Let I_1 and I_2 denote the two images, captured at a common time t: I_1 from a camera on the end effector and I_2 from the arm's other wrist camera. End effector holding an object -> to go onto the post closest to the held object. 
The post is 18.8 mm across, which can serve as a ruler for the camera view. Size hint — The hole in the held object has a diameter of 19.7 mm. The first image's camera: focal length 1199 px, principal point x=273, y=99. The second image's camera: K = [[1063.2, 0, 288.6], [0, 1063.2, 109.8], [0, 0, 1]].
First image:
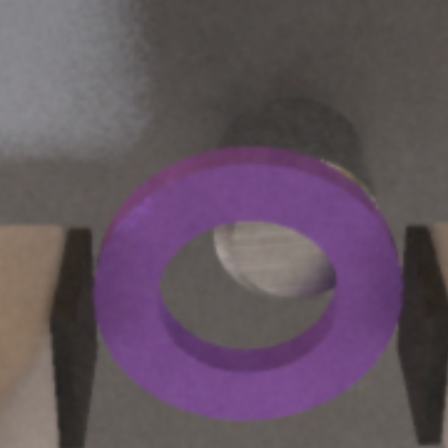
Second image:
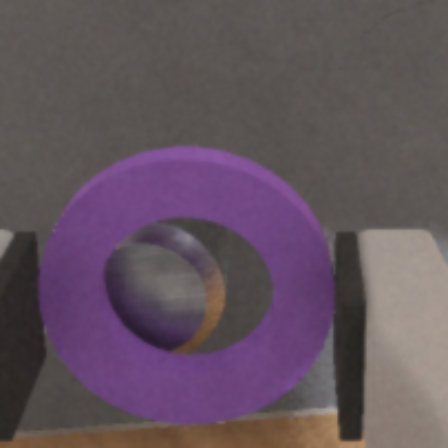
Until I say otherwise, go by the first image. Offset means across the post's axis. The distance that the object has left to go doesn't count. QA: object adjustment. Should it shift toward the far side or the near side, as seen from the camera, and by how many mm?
Near side, 3.0 mm
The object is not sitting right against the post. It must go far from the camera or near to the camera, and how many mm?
Near to the camera, by 3.0 mm.
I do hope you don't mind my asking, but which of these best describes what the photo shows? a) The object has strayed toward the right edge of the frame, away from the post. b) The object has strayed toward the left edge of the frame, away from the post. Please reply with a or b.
b
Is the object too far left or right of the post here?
left
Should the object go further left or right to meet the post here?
right
